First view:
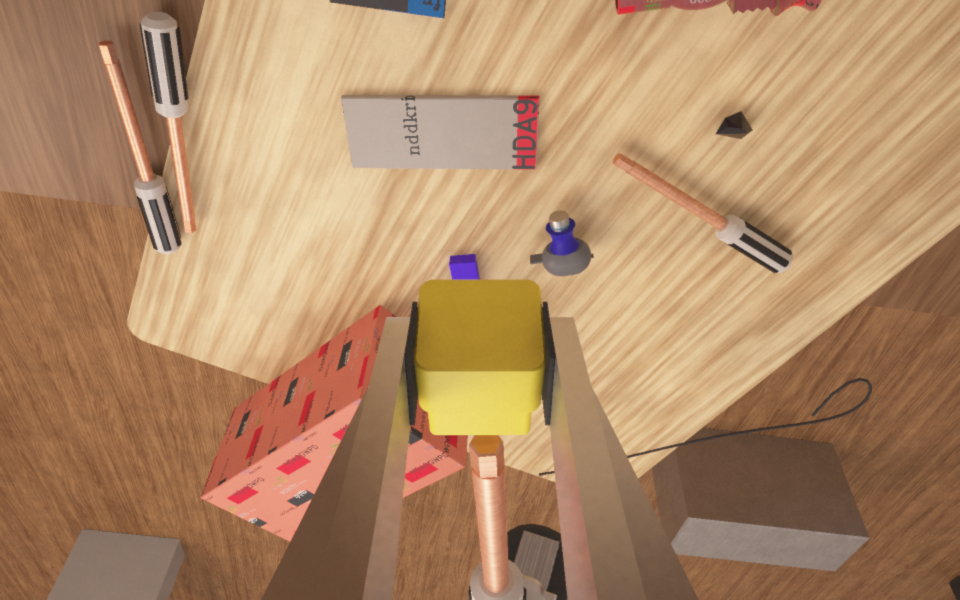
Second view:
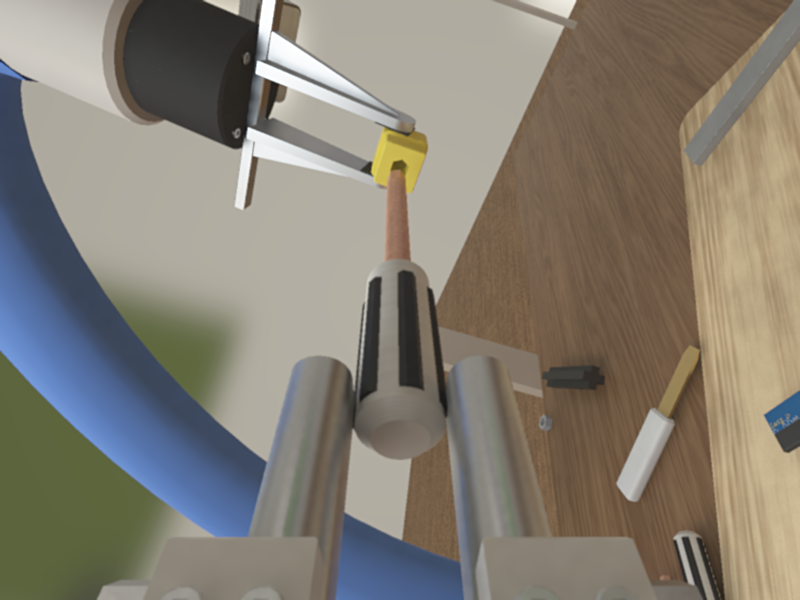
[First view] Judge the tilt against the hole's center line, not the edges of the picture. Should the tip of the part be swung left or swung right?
It should be swung right.

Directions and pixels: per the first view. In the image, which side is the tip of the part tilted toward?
Left

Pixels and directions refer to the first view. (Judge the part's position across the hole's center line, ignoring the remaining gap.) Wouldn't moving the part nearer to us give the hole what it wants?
No

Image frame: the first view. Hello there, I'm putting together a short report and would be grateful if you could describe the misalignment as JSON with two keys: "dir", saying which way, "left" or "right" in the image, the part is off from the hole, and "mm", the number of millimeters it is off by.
{"dir": "right", "mm": 1.4}

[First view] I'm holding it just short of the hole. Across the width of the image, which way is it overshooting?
To the right.

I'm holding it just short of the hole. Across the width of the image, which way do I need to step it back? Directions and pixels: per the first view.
To the left.
